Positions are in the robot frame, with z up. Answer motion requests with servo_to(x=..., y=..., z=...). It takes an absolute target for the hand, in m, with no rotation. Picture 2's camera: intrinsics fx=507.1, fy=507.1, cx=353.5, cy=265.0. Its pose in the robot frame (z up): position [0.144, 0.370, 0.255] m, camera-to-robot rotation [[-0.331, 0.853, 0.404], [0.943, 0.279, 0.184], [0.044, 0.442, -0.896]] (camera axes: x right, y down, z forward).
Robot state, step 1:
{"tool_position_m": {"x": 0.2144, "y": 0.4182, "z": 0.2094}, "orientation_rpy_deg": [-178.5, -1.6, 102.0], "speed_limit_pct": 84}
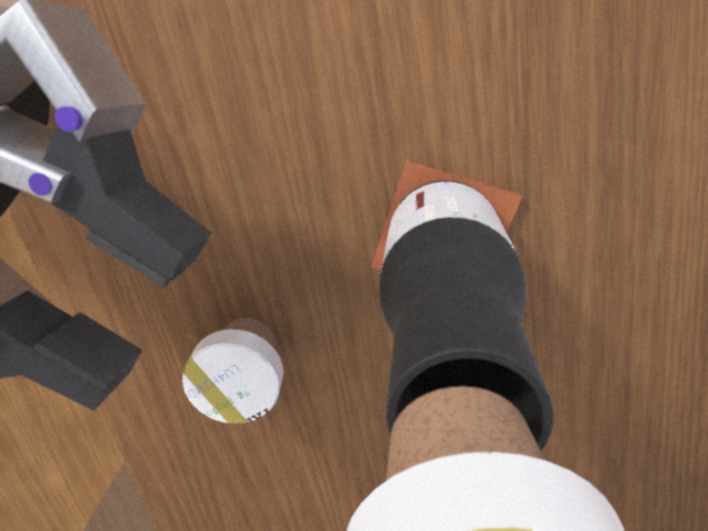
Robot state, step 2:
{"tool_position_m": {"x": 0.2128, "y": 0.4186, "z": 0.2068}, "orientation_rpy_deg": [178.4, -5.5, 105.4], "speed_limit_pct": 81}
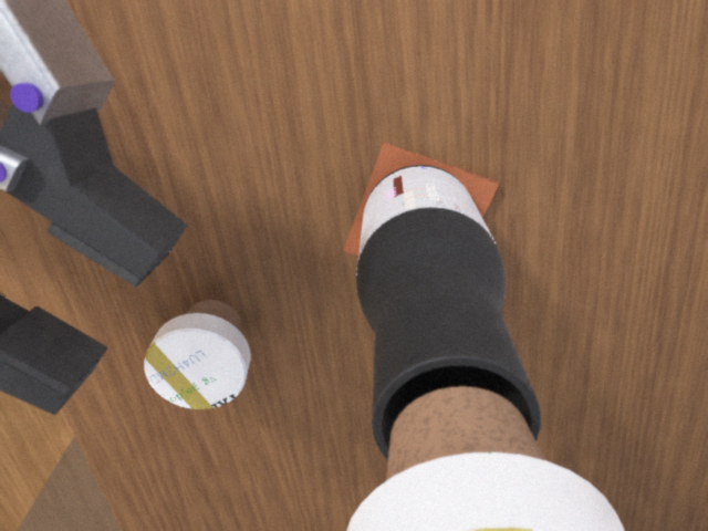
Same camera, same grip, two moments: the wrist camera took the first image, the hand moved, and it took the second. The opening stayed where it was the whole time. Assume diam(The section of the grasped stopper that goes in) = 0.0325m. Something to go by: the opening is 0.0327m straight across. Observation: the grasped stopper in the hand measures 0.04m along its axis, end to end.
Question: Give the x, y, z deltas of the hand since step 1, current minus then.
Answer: {"x": -0.0016, "y": 0.0004, "z": -0.0026}

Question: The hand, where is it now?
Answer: {"x": 0.2128, "y": 0.4186, "z": 0.2068}

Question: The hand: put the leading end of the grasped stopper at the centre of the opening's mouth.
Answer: servo_to(x=0.2127, y=0.4190, z=0.2022)

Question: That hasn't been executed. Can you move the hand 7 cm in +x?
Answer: servo_to(x=0.2828, y=0.4186, z=0.2068)
